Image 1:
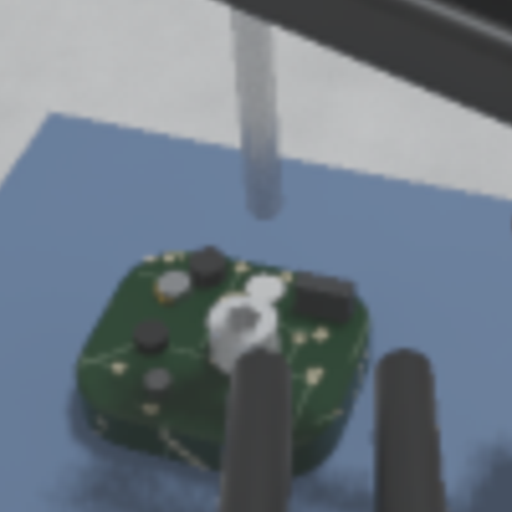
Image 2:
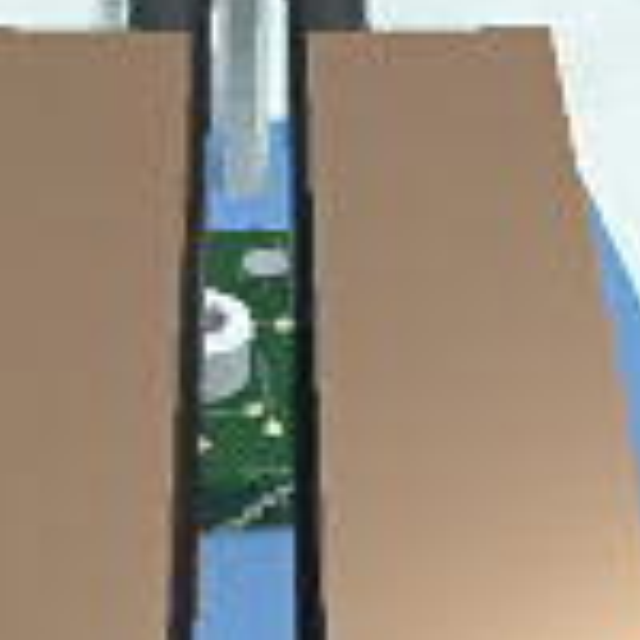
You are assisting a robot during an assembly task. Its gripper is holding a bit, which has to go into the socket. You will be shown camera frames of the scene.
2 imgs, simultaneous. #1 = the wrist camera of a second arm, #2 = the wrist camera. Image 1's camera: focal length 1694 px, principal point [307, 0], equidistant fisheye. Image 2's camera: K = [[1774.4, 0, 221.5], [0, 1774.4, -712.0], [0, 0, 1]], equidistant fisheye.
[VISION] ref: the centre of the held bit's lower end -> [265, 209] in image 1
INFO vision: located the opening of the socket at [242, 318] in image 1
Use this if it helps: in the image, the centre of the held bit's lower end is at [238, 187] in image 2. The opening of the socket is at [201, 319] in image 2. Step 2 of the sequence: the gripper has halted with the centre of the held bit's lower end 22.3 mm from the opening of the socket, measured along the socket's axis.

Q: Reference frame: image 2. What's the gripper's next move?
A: Turn the bit 7 deg anticlockwise, as seen from its upper end. Move the bit 3.6 mm to the left and 3.7 mm away from the viewer. Then slide it straight in.
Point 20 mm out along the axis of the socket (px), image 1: [233, 229]
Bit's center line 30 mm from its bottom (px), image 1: [253, 55]
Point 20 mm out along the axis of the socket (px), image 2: [203, 182]
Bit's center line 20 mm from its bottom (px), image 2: [242, 28]
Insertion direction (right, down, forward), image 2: [-0.01, 0.99, 0.15]
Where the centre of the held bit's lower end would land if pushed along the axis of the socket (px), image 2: [234, 341]
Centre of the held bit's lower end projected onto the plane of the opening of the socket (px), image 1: [272, 309]
